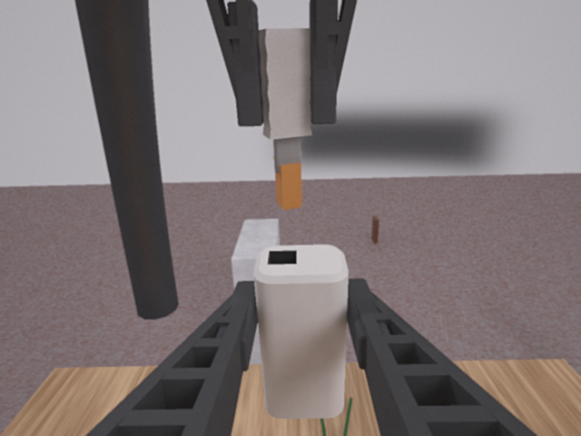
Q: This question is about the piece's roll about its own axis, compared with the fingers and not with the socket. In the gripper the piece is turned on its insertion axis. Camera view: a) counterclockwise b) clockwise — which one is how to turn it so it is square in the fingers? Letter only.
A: b

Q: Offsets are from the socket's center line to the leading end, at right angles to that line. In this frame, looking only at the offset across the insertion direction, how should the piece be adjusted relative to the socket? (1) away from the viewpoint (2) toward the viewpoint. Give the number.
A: 2

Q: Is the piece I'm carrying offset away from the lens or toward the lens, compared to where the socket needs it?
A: It's offset away from the lens.

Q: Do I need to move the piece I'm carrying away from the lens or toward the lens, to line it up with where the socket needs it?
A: I need to move it toward the lens.

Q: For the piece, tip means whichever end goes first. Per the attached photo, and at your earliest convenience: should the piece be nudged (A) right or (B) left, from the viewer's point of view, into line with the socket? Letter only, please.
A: B

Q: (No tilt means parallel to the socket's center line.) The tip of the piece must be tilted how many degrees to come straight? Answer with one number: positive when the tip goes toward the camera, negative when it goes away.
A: +2°

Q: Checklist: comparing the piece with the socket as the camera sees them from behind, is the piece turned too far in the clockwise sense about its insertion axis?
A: No

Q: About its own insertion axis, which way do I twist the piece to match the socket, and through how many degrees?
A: Clockwise, through 22 degrees.

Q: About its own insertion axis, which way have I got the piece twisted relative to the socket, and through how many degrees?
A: Counterclockwise, through 22 degrees.
